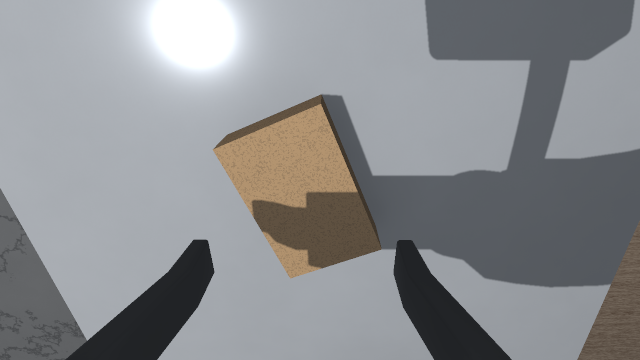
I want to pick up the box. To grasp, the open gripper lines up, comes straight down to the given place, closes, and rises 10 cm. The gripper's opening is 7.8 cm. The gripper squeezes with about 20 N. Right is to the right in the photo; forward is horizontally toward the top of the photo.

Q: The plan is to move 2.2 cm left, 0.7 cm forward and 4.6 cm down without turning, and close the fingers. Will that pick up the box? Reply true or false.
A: false
